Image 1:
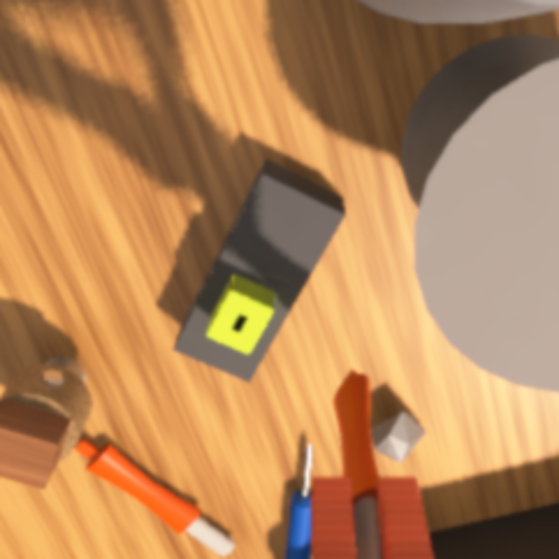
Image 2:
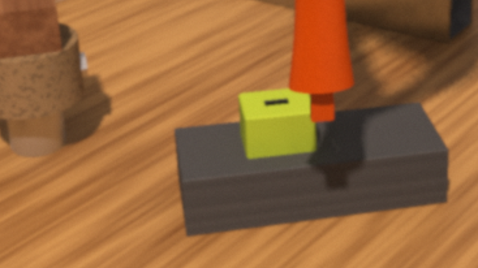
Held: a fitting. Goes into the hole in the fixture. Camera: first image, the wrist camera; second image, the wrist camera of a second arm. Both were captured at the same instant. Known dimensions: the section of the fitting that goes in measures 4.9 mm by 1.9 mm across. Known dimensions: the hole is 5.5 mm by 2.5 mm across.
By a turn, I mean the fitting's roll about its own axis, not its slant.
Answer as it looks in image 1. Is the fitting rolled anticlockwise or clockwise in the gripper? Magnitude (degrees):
clockwise, 29.0°
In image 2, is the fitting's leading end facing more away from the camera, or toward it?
away
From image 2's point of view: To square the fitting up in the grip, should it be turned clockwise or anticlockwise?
anticlockwise
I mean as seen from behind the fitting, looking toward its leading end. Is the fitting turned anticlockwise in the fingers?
no
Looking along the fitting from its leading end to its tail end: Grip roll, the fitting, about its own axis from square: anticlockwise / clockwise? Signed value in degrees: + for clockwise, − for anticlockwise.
-29.0
